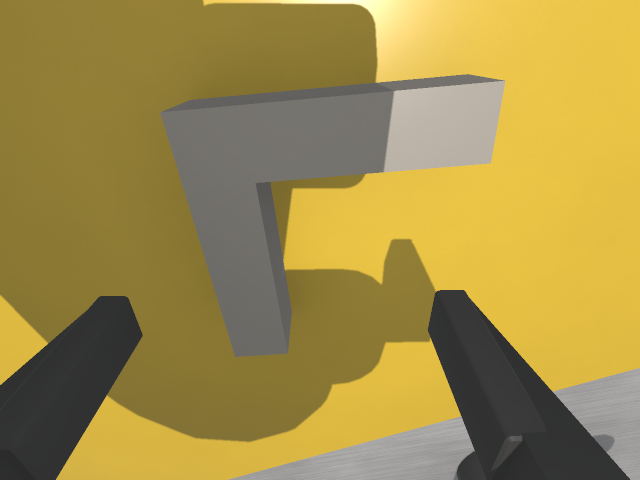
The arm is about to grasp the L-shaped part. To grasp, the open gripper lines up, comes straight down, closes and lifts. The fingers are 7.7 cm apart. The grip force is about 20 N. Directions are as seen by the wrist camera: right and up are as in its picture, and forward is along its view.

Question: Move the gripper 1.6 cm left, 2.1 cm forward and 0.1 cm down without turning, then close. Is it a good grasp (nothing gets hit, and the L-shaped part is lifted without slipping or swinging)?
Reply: No
